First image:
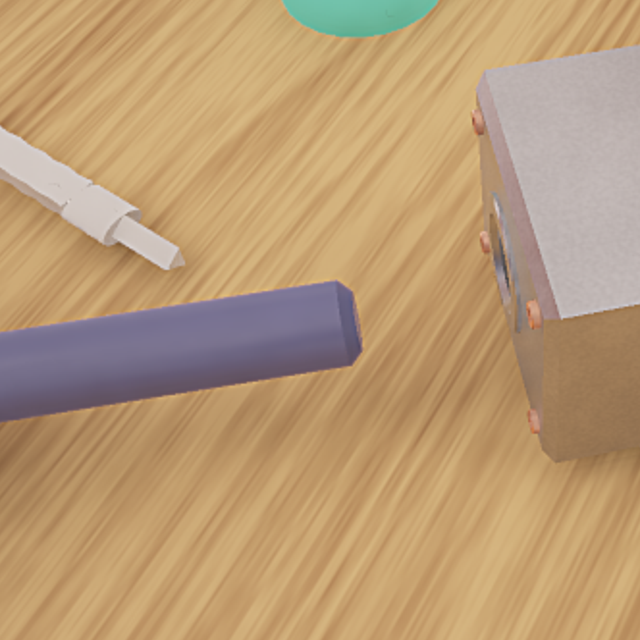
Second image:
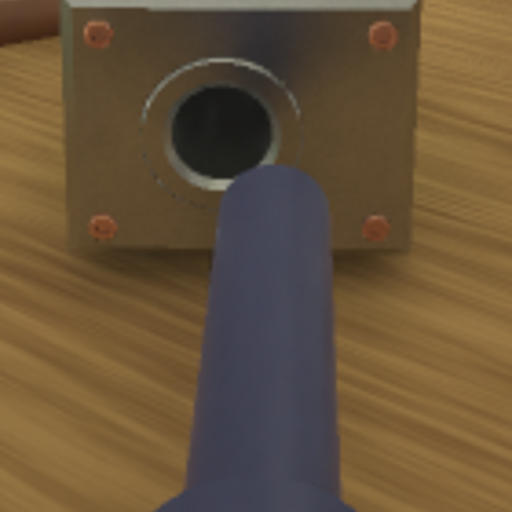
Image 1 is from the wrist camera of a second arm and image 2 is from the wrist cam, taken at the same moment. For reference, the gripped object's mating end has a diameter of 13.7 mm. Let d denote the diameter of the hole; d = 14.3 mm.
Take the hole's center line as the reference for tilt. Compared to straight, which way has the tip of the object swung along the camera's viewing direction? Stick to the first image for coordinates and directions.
Toward the camera

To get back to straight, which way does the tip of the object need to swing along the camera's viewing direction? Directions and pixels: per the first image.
Away from the camera

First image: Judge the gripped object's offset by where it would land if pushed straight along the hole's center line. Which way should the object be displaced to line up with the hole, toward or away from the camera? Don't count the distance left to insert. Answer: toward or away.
away

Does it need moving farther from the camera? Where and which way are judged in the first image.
Yes.

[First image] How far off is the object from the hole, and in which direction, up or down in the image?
4.9 mm down

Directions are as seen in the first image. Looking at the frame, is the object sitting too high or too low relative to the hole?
Too low

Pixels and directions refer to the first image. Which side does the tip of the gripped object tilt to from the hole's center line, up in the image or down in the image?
Down
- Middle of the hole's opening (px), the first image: (500, 263)
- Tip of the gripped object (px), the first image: (357, 321)
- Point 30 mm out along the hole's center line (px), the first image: (317, 297)
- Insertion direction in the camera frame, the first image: [0.98, -0.19, 0.11]
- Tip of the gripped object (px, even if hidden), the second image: (274, 207)
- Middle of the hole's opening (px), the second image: (221, 136)
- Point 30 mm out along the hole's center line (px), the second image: (218, 234)
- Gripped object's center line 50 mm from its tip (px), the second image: (264, 458)
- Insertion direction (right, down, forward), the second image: [0.00, -0.29, 0.96]
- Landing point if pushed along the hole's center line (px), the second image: (270, 131)
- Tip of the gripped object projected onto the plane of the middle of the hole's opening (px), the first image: (508, 292)
